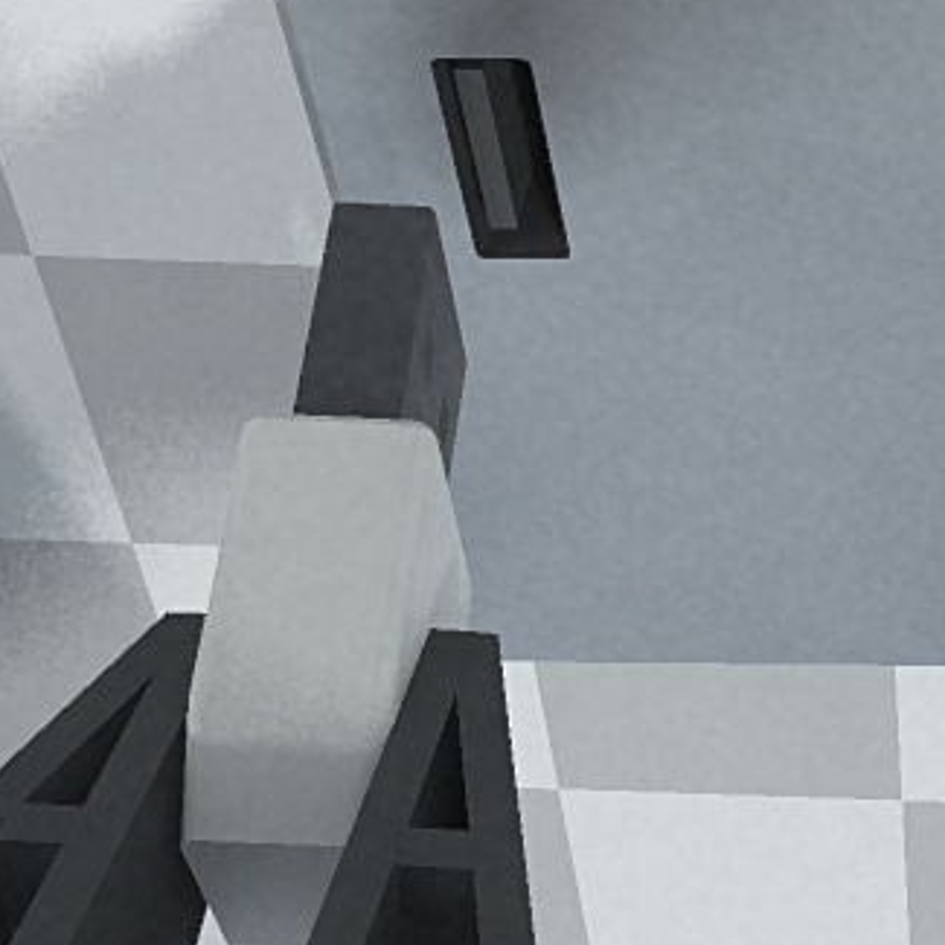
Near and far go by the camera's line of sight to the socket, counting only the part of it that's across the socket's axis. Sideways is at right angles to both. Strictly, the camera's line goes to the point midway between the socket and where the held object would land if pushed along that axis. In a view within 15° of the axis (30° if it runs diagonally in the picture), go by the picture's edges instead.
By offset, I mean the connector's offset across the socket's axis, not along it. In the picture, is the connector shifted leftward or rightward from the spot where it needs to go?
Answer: It's shifted leftward.
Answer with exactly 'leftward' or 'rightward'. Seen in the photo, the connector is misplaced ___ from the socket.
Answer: leftward
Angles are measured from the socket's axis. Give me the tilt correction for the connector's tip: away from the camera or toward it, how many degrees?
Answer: Away from the camera, 10°
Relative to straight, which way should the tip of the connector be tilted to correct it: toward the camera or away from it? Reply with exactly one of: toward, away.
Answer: away
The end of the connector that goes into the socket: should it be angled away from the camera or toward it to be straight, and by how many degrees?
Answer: Away from the camera, 10°
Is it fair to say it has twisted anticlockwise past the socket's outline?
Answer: No
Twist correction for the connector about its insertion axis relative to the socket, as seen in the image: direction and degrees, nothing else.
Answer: counterclockwise 5°
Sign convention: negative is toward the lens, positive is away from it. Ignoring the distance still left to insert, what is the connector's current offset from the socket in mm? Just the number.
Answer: 1.9
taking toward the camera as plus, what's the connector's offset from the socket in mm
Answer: -1.9 mm
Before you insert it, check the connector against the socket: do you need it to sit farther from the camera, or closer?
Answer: Closer
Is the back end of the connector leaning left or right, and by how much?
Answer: Right, 5°
